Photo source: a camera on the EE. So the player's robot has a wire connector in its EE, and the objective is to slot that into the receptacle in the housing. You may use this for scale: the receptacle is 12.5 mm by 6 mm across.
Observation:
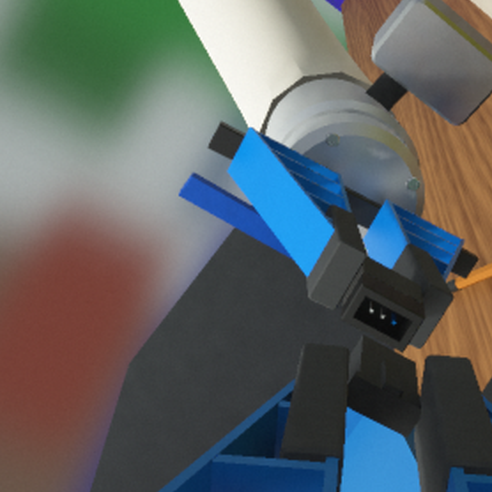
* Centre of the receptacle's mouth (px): (382, 319)
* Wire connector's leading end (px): (382, 358)
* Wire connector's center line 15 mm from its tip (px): (382, 395)
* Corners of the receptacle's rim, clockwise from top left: (365, 295), (413, 321), (399, 342), (352, 317)
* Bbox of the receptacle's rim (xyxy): [352, 295, 413, 342]
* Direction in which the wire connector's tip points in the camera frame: [-0.01, -0.29, 0.96]
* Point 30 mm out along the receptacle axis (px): (382, 380)
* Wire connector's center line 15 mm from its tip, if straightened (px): (382, 395)
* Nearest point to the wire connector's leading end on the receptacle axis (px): (382, 359)
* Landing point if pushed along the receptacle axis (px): (382, 318)

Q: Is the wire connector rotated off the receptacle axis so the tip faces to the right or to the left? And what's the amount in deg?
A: 0°

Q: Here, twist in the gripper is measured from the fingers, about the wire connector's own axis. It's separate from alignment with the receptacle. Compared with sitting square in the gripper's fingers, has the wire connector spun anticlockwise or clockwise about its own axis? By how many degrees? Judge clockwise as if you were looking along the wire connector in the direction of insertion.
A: Clockwise, 24°

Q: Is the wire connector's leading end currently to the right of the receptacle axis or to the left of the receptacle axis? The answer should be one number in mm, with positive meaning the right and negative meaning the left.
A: 0

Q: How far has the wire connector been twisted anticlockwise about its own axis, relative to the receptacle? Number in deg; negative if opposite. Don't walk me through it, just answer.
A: 0
